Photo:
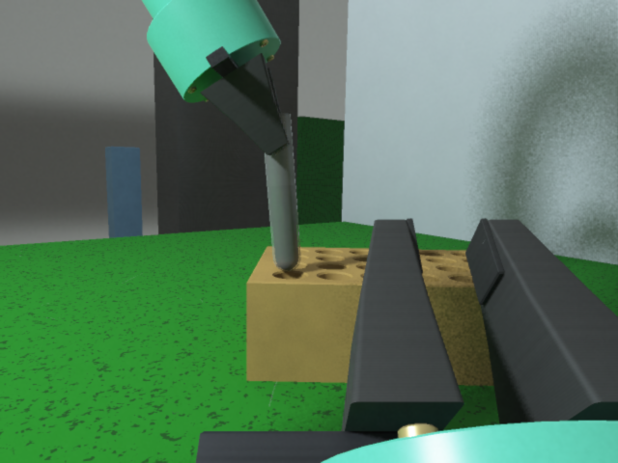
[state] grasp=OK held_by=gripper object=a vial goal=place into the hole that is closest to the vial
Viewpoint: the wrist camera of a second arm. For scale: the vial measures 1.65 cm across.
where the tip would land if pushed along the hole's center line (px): (288, 271)
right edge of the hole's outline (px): (306, 274)
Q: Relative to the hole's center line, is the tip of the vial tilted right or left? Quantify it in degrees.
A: 5 deg right
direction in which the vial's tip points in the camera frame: [0.07, 0.98, 0.16]
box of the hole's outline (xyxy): [274, 270, 306, 278]
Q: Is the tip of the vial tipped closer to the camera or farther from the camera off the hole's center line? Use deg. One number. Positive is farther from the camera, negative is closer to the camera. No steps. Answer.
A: 1
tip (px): (288, 270)
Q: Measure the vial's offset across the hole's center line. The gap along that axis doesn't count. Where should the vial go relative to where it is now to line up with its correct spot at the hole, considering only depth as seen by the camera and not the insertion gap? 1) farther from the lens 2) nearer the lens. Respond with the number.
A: 2
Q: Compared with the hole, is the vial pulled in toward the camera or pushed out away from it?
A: Pushed out
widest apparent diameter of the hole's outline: 33 px
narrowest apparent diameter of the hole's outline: 8 px
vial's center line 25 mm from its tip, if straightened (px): (288, 229)
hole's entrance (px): (290, 274)
